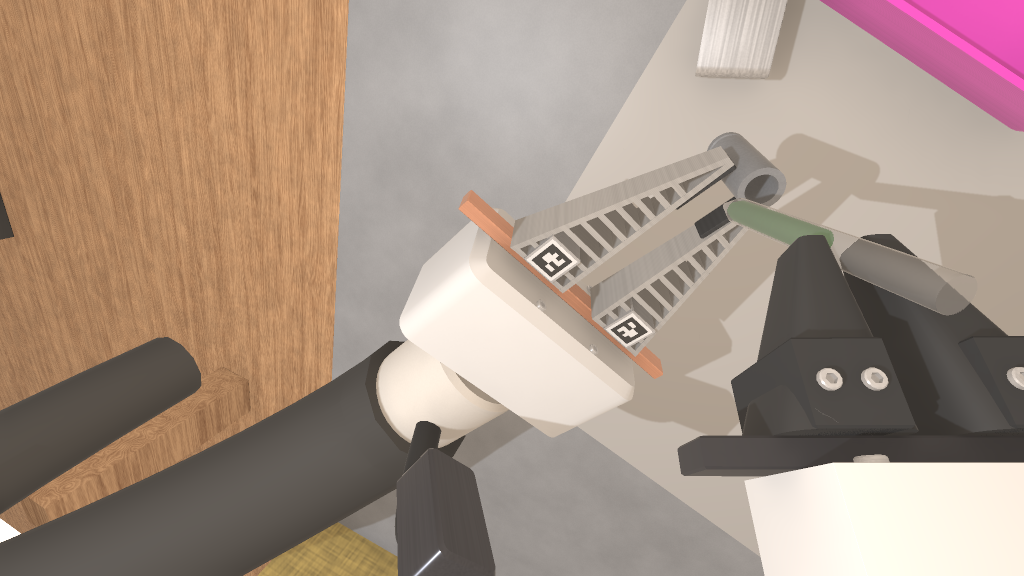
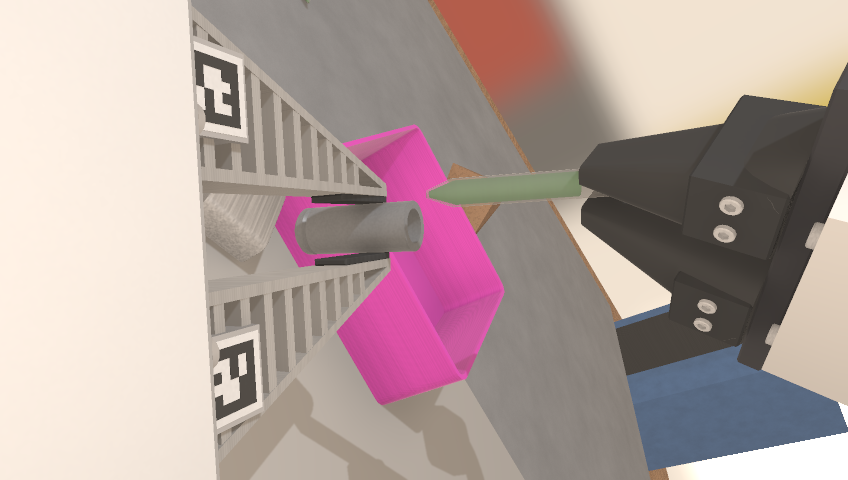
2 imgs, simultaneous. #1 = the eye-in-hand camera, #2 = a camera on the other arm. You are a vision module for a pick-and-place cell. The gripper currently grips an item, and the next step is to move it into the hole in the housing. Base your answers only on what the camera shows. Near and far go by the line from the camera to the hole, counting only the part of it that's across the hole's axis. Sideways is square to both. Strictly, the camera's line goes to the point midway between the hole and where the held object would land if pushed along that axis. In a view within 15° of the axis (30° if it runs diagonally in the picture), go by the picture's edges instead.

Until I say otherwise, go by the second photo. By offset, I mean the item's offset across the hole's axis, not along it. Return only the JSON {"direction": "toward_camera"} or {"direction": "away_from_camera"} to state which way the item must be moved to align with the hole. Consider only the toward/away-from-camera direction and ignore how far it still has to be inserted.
{"direction": "away_from_camera"}
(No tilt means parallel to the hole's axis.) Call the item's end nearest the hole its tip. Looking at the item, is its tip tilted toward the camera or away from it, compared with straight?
toward
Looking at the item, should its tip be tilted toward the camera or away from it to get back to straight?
away
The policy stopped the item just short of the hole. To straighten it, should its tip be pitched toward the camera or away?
Its tip should be pitched away from the camera.
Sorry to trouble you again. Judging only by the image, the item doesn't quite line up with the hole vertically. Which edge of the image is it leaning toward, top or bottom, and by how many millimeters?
Top, 9.1 mm
